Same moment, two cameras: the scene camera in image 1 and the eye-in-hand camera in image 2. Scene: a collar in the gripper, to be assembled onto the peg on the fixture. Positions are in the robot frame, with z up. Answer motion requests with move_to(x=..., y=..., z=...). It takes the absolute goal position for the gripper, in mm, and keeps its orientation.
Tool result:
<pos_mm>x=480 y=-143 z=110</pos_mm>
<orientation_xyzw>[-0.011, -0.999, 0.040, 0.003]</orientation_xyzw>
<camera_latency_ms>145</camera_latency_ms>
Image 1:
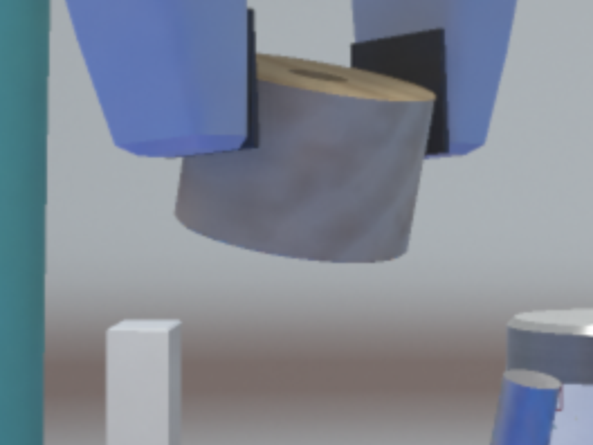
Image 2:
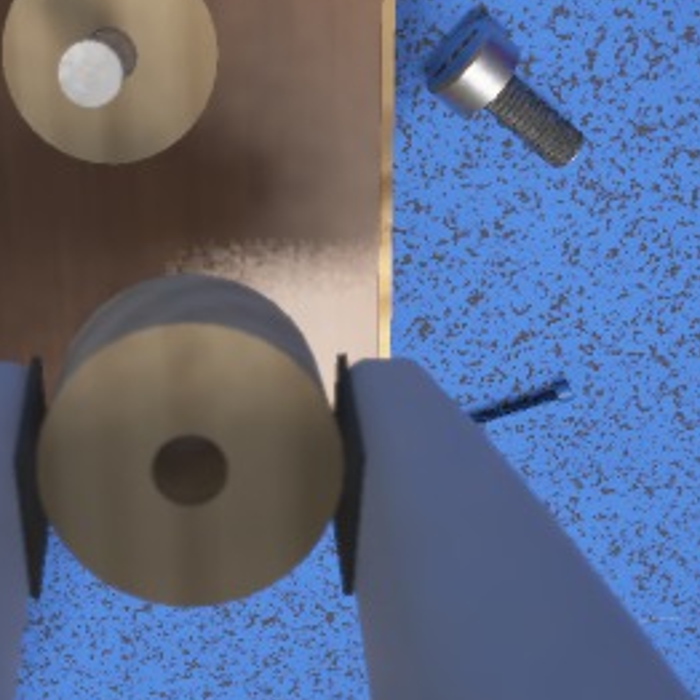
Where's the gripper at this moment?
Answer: x=480 y=-143 z=110
